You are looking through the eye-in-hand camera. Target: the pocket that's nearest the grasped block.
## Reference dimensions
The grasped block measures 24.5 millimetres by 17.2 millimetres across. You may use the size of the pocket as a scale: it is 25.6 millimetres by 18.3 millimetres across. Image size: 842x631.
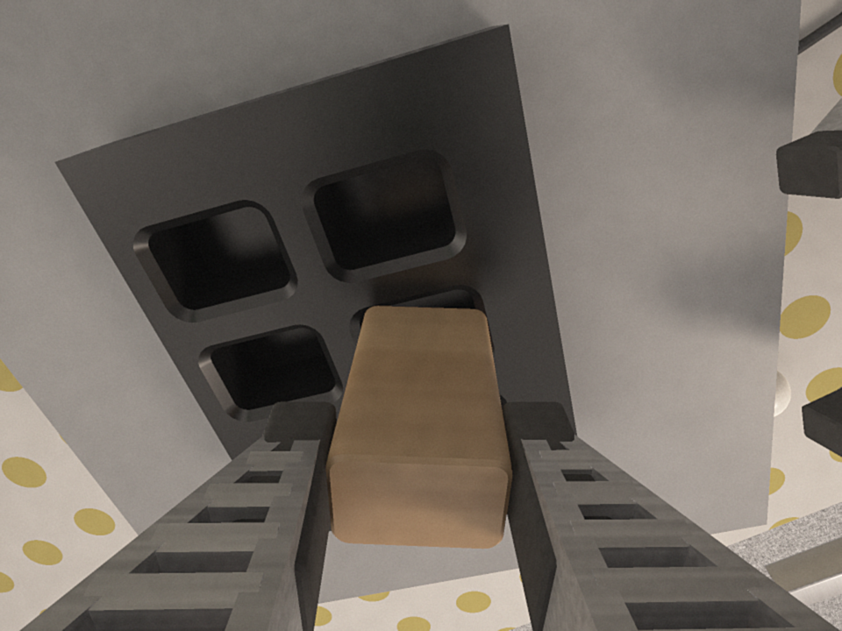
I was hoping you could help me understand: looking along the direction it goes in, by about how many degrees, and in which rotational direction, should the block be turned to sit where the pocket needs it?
16° counterclockwise
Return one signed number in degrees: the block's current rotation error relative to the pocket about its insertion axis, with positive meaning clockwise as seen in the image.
16
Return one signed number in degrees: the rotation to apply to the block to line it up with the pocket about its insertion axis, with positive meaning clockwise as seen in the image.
-16
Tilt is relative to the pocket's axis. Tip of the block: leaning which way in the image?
Right
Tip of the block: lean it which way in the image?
Left
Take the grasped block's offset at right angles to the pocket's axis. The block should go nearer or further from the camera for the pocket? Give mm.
Further, 3 mm.
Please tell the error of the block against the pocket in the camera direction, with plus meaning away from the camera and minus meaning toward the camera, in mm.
-3 mm
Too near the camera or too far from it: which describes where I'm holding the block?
Too near the camera.
